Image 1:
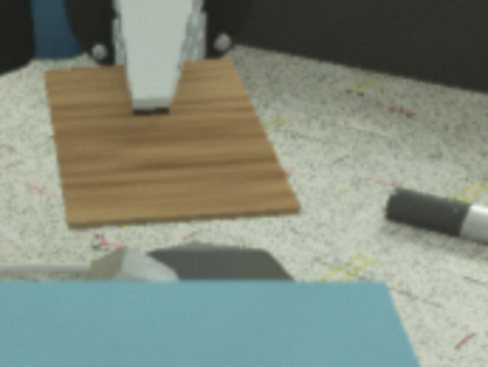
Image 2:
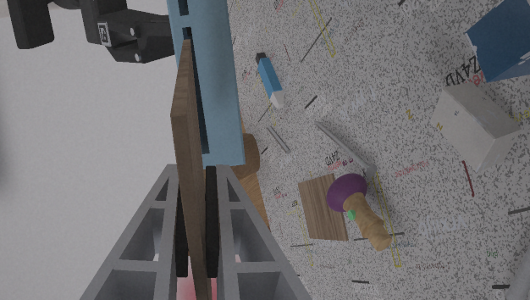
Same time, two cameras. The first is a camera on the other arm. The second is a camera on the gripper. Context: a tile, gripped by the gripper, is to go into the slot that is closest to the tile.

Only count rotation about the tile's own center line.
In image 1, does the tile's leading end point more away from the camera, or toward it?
toward
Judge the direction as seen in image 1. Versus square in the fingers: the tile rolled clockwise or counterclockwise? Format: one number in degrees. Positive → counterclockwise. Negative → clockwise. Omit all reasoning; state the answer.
-6
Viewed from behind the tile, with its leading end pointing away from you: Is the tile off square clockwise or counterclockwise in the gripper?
counterclockwise
